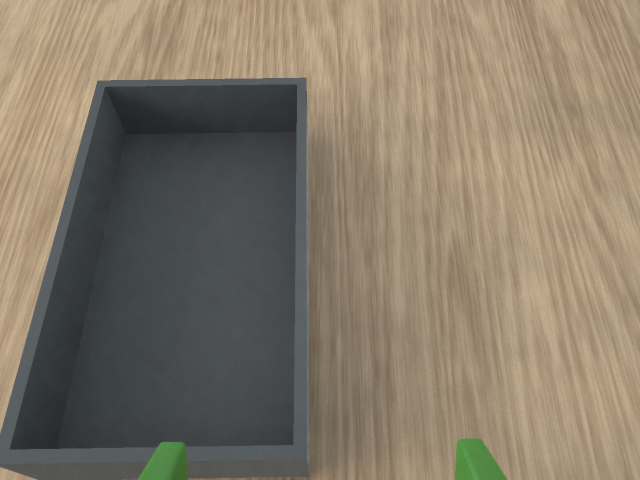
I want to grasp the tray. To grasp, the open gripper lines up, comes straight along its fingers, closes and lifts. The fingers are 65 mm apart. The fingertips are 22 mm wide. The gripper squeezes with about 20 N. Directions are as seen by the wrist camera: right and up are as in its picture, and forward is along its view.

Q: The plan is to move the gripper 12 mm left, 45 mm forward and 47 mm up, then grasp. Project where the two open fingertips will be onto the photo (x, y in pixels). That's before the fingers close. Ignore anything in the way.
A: (183, 276) and (383, 274)

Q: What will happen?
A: The fingers miss it, and close on air.
